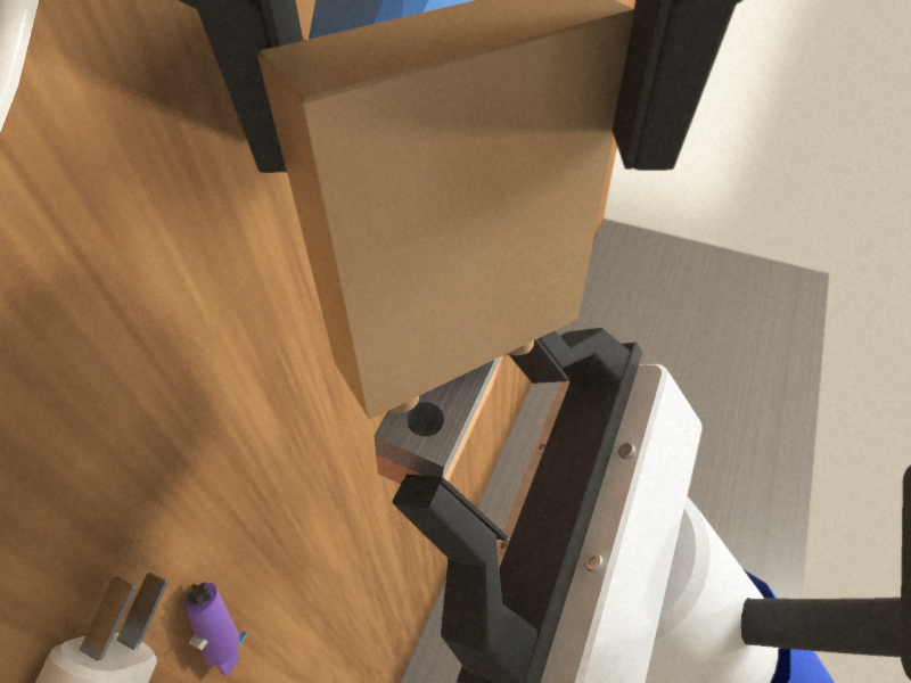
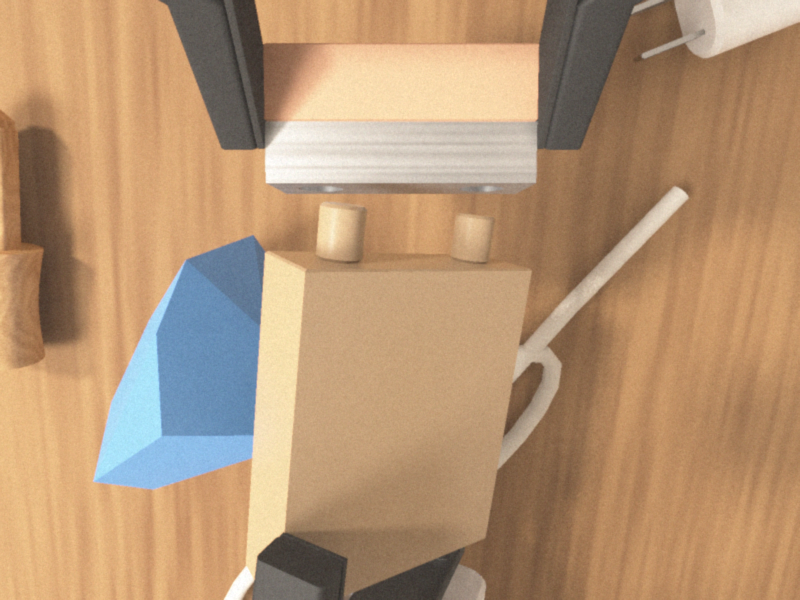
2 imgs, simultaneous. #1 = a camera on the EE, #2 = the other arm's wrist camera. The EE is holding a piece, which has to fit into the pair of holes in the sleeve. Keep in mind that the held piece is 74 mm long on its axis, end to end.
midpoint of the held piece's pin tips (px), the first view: (460, 370)
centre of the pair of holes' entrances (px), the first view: (452, 365)
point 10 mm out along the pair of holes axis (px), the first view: (455, 342)
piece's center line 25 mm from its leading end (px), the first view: (459, 290)
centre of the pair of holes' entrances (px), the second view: (401, 189)
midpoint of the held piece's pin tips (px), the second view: (416, 209)
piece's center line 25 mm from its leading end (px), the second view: (400, 337)
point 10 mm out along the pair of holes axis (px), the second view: (401, 241)
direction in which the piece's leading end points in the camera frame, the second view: [0.12, -0.97, -0.22]
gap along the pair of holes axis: 4 mm
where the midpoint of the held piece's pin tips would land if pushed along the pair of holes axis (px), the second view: (416, 187)
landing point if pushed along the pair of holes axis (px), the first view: (459, 379)
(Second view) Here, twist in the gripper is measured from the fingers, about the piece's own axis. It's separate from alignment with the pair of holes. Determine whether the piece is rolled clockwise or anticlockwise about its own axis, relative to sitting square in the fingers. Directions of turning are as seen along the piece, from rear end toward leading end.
anticlockwise
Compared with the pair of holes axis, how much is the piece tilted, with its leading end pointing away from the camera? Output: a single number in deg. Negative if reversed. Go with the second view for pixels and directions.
-8
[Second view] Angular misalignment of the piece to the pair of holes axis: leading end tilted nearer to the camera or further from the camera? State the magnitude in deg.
8° nearer
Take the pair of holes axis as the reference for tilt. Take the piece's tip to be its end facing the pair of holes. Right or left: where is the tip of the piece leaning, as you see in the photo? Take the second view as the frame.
right
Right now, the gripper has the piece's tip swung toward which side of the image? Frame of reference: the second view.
Right
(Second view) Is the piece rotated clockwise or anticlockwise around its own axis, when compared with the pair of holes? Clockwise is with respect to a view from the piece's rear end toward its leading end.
clockwise
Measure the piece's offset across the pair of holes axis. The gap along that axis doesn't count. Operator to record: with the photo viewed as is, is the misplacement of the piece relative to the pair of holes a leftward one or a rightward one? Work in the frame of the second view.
Rightward
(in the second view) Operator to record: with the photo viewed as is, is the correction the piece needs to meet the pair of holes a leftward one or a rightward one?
Leftward
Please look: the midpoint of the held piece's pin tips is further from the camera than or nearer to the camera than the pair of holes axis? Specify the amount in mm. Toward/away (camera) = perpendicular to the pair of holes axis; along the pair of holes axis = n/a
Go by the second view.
3 mm nearer
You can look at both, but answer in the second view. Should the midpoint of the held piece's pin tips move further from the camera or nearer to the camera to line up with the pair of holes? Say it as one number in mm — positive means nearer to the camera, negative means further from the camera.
-3
